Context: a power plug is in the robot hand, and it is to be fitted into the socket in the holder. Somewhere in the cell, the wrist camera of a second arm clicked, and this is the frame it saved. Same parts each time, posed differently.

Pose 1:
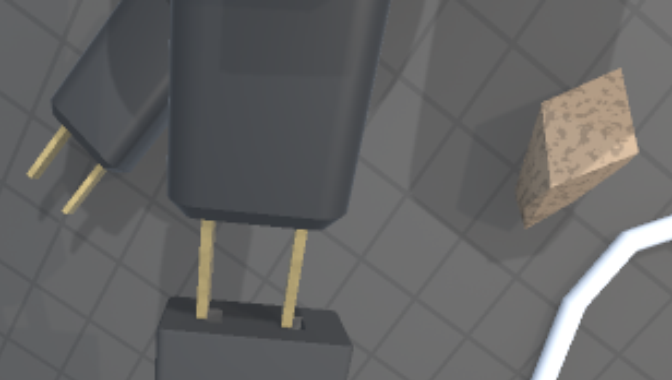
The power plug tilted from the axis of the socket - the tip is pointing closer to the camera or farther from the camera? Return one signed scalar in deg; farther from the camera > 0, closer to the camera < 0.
+12
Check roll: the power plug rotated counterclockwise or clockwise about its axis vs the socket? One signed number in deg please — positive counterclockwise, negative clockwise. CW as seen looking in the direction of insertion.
-2
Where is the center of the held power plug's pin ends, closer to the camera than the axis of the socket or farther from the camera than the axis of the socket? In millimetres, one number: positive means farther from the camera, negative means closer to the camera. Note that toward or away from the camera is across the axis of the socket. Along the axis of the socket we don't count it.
-1.0

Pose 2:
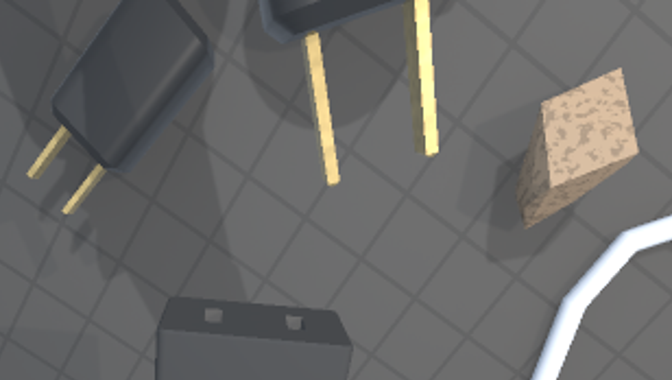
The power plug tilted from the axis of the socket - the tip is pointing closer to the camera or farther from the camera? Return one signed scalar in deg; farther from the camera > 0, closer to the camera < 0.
+4
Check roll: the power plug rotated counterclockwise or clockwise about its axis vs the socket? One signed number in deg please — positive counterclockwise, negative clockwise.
+1

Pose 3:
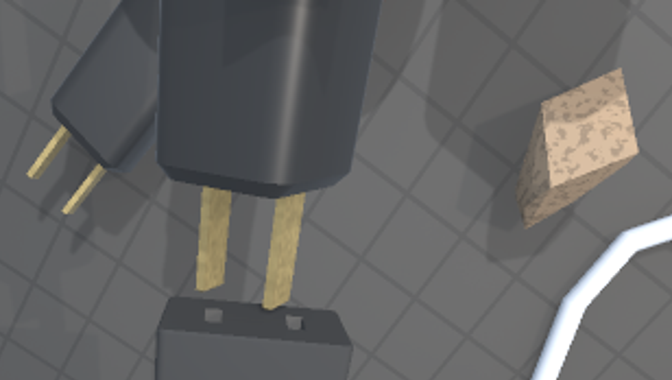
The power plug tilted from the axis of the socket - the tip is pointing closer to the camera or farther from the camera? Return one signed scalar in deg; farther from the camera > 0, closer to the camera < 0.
+3
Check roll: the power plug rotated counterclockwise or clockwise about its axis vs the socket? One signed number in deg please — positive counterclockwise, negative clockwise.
-30
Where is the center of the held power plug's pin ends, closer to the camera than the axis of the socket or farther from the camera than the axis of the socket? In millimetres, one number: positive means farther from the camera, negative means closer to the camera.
+9.1

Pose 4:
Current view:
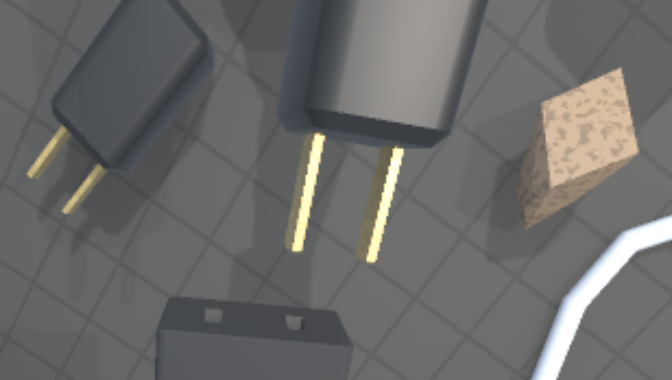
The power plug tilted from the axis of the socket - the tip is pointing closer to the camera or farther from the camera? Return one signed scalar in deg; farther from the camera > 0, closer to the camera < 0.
-4
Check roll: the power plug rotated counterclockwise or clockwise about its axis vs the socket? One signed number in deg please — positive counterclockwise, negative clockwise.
+8
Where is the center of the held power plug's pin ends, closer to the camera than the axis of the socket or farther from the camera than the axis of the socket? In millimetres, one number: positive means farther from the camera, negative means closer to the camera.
+16.6

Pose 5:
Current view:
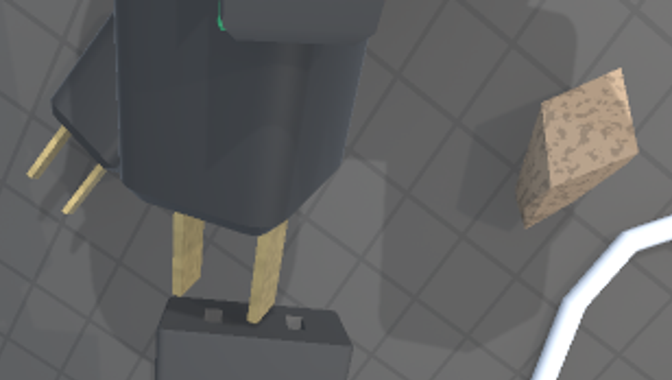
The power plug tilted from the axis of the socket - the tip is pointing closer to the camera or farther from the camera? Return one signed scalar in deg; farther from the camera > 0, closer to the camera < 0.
+19
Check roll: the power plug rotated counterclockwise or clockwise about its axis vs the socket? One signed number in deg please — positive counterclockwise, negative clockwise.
-24
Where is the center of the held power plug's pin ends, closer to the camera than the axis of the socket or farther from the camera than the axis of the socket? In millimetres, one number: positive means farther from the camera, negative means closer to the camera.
-0.5

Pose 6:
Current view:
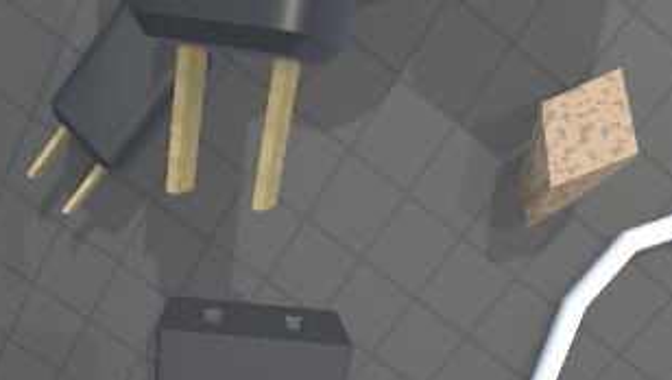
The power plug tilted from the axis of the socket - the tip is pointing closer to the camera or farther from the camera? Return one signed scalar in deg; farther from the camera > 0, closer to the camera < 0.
+2
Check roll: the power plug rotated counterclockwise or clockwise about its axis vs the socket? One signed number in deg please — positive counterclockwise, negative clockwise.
-19

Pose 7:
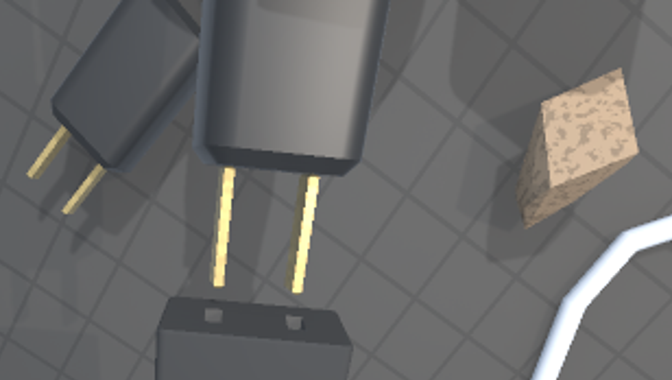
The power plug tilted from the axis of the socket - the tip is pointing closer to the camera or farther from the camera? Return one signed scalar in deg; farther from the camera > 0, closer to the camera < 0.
-4
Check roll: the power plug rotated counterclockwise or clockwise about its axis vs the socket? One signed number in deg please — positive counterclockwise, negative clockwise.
+8
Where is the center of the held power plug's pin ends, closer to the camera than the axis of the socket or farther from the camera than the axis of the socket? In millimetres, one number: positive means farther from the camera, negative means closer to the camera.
+8.7

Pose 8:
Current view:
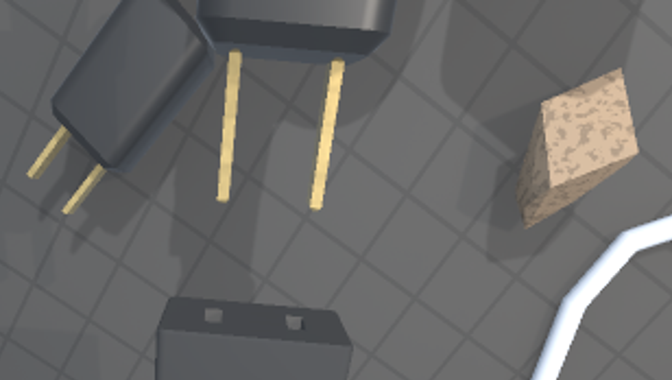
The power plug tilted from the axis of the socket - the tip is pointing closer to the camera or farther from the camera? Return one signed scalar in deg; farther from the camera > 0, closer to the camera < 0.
0
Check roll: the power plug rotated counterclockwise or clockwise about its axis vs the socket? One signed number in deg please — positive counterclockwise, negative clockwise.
0
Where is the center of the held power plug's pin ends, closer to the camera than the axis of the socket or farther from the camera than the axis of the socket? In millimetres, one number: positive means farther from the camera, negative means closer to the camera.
0.0
